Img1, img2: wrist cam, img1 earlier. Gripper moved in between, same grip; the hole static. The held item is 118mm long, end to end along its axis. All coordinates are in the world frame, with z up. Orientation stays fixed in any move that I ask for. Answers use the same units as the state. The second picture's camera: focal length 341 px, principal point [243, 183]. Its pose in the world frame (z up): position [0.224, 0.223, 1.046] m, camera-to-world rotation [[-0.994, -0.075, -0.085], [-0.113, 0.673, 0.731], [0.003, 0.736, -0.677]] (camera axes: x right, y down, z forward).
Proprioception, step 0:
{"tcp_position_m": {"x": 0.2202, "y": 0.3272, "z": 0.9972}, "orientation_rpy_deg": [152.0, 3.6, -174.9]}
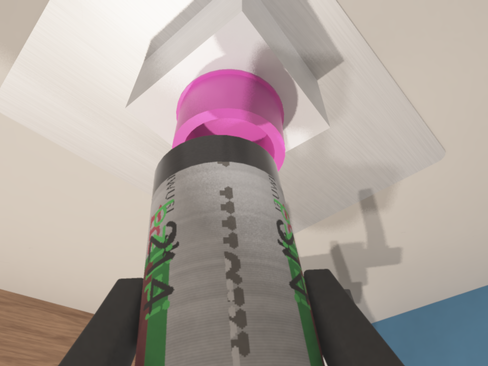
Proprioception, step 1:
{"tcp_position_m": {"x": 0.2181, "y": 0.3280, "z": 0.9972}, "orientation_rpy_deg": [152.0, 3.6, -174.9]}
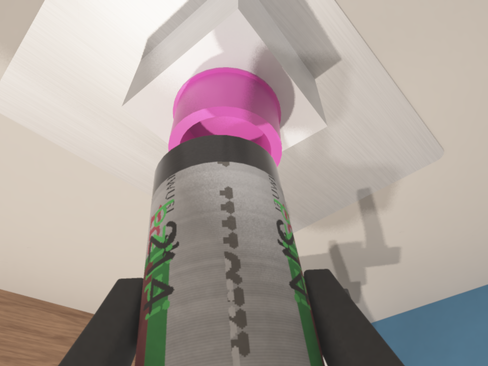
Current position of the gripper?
{"x": 0.2181, "y": 0.3280, "z": 0.9972}

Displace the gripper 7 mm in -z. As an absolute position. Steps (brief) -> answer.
Now at {"x": 0.2181, "y": 0.3280, "z": 0.9972}
Move by {"x": 0.0000, "y": 0.0000, "z": -0.0070}
x: 0.2181 + 0.0000 = 0.2181
y: 0.3280 + 0.0000 = 0.3280
z: 0.9972 - 0.0070 = 0.9902
=> {"x": 0.2181, "y": 0.3280, "z": 0.9902}

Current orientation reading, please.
[152.0, 3.6, -174.9]

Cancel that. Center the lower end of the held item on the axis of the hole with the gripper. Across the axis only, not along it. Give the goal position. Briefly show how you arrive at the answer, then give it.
Now at {"x": 0.2181, "y": 0.3280, "z": 0.9972}
Move by {"x": -0.0040, "y": 0.0283, "z": 0.0000}
x: 0.2181 - 0.0040 = 0.2141
y: 0.3280 + 0.0283 = 0.3563
z: 0.9972 + 0.0000 = 0.9972
=> {"x": 0.2141, "y": 0.3563, "z": 0.9972}
